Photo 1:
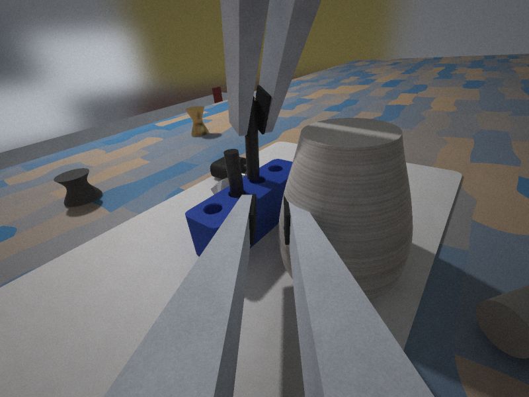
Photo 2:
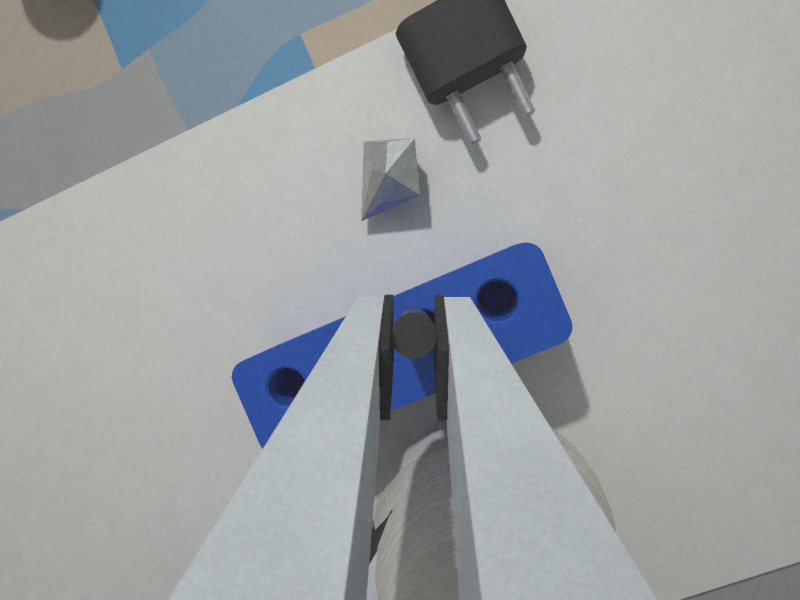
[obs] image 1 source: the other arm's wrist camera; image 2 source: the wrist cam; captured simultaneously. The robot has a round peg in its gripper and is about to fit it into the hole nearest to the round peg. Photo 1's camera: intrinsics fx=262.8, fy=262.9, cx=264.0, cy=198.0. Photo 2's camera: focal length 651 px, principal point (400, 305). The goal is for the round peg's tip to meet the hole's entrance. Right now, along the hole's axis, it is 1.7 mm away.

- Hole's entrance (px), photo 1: (258, 179)
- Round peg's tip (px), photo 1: (253, 177)
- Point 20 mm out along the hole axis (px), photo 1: (255, 155)
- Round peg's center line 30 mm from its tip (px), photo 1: (251, 138)
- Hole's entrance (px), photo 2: (424, 331)
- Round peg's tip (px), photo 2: (414, 324)
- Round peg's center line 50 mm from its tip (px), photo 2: (413, 334)
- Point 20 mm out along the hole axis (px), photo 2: (417, 340)
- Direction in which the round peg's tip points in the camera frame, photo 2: [0.02, -0.01, 1.00]
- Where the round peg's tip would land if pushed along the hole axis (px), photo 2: (415, 323)
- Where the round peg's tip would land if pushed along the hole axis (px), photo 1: (253, 179)

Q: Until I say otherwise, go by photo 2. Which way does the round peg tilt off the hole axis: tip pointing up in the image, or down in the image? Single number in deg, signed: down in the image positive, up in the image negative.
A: 4.1

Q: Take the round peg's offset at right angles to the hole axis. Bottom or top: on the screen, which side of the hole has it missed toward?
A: top

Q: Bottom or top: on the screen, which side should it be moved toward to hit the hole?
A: bottom

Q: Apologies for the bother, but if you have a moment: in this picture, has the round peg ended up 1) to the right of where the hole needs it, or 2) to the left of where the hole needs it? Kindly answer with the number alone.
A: 2

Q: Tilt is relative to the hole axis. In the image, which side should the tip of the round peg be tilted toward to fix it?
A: Right

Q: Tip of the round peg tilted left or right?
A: Left

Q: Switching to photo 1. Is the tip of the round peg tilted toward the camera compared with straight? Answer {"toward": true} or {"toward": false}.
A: {"toward": true}

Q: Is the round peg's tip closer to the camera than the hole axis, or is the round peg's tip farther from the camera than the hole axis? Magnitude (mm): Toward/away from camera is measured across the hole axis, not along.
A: Farther, 1 mm
